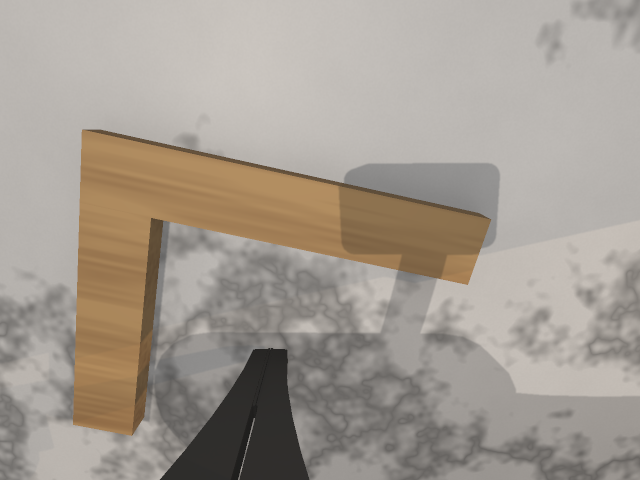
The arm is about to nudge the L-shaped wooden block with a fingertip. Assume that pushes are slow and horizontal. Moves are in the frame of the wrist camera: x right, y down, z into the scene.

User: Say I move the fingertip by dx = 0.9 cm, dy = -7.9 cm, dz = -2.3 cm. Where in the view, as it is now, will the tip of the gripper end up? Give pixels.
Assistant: (290, 131)

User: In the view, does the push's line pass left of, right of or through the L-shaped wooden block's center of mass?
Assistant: Right of it

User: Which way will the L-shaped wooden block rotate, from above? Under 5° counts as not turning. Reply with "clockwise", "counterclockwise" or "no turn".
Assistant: counterclockwise

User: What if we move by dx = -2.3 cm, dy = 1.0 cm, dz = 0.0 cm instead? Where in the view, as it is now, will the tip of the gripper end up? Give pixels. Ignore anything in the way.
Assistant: (212, 378)
